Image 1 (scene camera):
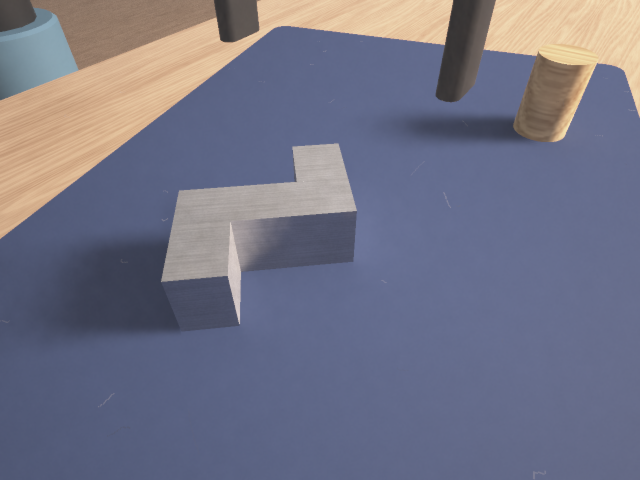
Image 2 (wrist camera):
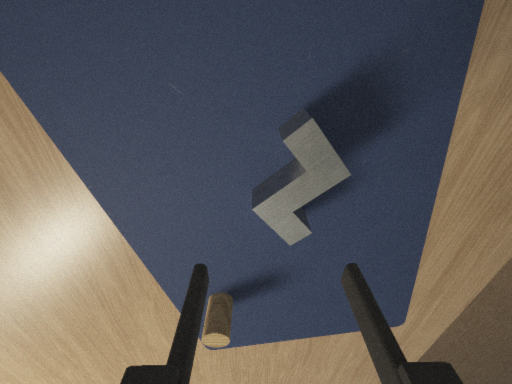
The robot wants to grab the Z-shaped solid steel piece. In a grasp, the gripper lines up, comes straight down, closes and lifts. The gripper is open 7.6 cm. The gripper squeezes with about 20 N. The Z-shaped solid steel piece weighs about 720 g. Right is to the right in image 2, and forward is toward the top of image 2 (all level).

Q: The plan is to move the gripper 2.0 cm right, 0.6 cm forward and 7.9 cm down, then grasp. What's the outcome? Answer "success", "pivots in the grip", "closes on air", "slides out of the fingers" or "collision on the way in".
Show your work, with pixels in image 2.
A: Open fingertips: (246, 191) and (334, 191)
Their height above the table: 0.9 cm
Way in: clear.
The fingers overlap it by 2.1 cm from their tips.
Width at the pads: 4.3 cm
Once gripped, the pads press on it about 20° from head-on.
Weight: about 720 g
Center of mass: (295, 183), 1.7 cm horizontally from the middle of where it's gripped
The pads can hold that.
Answer: success
